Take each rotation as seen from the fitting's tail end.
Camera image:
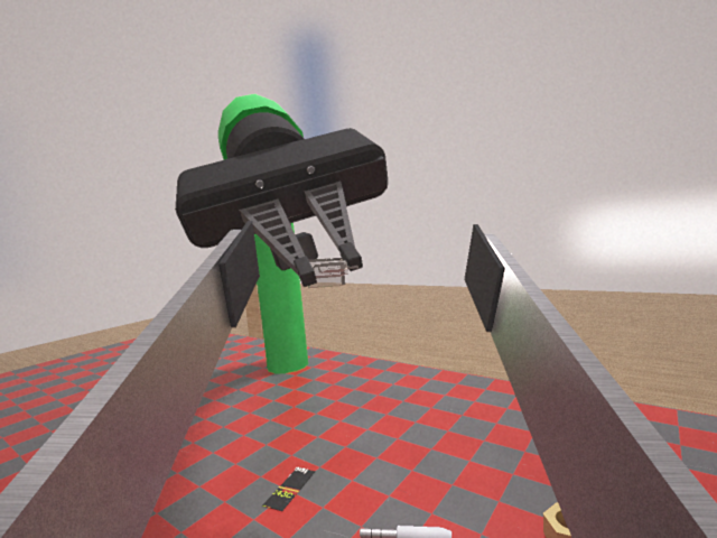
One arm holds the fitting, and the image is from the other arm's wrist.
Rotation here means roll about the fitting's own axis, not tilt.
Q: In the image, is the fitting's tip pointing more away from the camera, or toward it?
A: Toward

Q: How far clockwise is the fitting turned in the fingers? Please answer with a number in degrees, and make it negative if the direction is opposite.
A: -14
